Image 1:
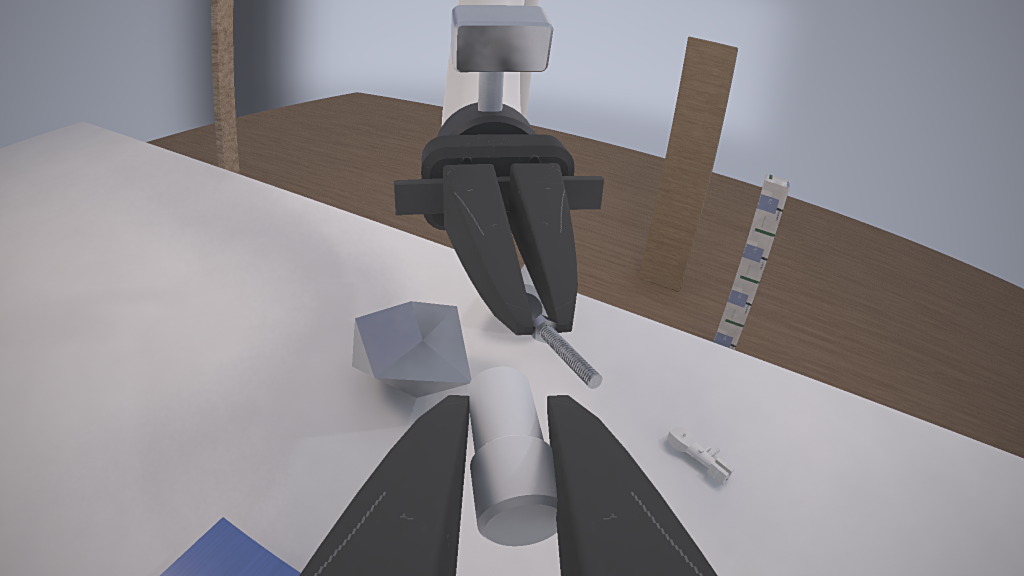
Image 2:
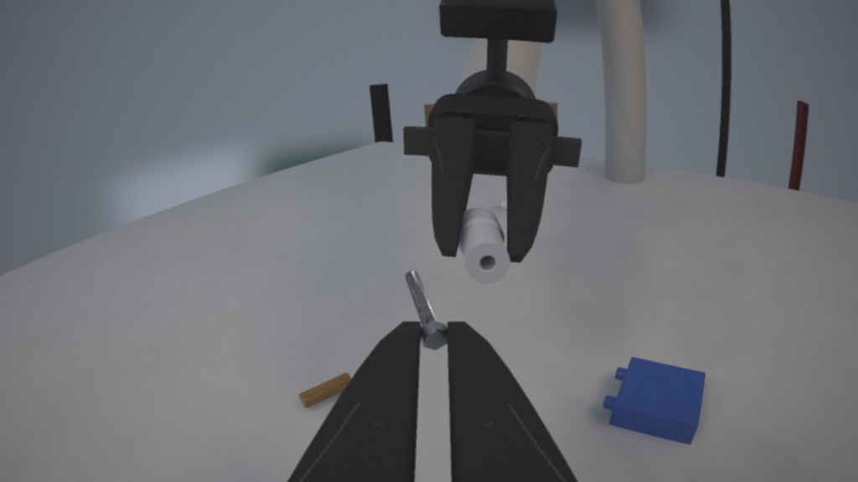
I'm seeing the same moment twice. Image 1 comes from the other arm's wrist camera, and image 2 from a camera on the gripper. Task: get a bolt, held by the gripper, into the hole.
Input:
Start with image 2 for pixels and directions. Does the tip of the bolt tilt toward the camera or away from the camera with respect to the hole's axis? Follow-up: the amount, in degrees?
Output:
10° toward
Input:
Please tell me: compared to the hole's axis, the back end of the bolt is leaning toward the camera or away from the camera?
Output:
Away
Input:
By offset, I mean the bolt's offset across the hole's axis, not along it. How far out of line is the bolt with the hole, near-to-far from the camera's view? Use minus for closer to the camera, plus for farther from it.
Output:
+1 mm
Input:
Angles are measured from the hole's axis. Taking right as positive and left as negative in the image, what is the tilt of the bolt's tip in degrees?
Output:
-13°
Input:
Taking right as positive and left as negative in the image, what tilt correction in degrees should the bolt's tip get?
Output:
13°
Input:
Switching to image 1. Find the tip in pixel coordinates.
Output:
[595, 382]
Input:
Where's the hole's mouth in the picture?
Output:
[498, 390]
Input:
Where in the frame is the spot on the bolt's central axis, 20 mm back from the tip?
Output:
[563, 348]
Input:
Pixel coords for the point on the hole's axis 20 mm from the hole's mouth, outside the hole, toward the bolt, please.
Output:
[490, 343]
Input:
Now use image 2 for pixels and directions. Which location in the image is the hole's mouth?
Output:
[487, 263]
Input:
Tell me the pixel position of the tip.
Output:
[411, 275]
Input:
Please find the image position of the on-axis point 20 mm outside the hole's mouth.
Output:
[494, 287]
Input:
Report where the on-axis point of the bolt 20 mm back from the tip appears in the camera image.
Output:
[423, 308]
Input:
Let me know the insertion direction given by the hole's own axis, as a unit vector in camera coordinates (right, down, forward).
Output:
[0.02, -0.35, 0.94]
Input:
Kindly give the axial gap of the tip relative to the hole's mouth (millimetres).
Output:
3
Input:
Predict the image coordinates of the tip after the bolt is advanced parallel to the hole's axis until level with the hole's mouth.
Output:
[411, 271]
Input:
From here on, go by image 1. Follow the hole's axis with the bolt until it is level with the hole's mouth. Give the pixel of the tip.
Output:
[598, 390]
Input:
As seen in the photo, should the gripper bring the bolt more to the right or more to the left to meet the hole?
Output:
It should bring it more to the left.
